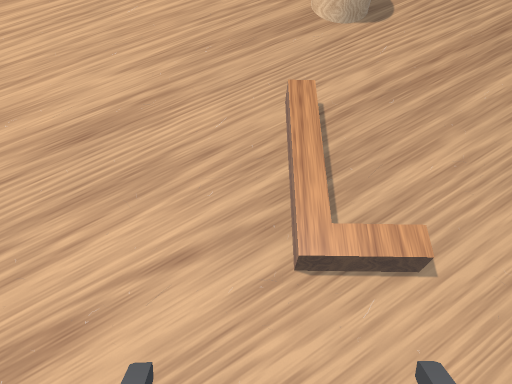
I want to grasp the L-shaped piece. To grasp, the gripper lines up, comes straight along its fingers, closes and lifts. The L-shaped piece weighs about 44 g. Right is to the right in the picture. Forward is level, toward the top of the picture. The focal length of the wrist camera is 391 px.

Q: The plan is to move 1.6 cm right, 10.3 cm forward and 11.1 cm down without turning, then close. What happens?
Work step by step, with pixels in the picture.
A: Open fingertips: [237, 213] and [335, 214]
Their height above the table: -0.1 cm
Way in: a finger hits the L-shaped piece at [357, 241].
Answer: A finger hits the L-shaped piece on the way in.
